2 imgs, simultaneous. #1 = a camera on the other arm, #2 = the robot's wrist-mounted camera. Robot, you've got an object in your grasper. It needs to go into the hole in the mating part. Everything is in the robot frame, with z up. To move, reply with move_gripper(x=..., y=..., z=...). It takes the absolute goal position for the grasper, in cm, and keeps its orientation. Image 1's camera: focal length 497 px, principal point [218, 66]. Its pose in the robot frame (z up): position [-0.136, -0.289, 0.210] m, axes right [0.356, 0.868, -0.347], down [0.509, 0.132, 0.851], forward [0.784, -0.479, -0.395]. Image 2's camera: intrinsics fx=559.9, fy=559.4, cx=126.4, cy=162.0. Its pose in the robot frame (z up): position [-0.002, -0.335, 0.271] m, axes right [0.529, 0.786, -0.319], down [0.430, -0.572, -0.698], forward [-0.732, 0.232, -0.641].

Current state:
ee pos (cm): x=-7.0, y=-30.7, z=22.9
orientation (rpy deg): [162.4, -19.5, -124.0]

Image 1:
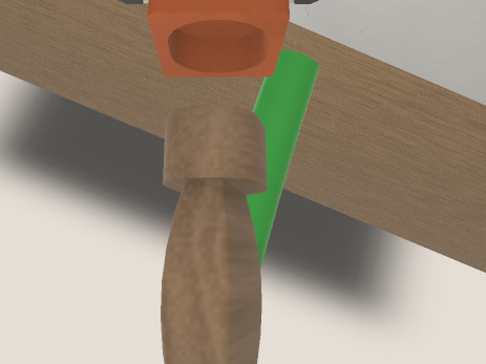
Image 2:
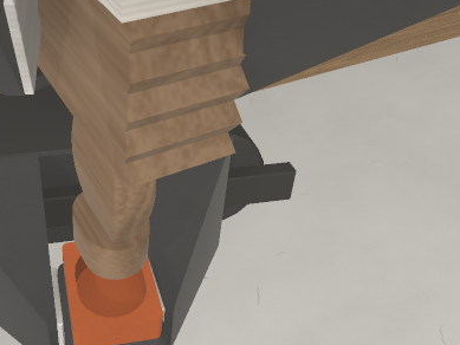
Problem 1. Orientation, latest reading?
[162.4, -19.5, -124.0]
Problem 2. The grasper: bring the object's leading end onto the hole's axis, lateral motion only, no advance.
move_gripper(x=-7.0, y=-30.7, z=22.9)
